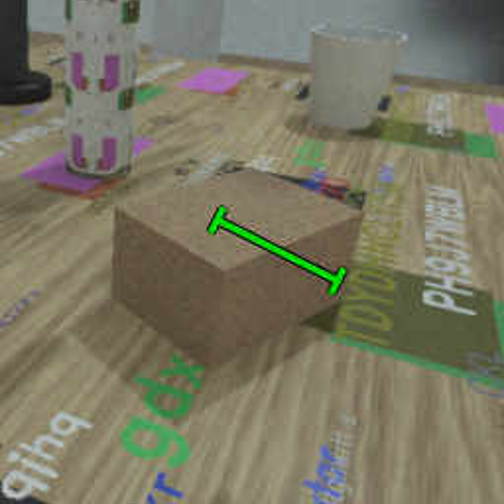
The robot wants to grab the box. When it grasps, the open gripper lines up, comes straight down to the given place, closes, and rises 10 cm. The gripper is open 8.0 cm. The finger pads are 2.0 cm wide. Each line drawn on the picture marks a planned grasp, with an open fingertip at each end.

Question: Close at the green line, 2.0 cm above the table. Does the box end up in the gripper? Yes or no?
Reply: Yes
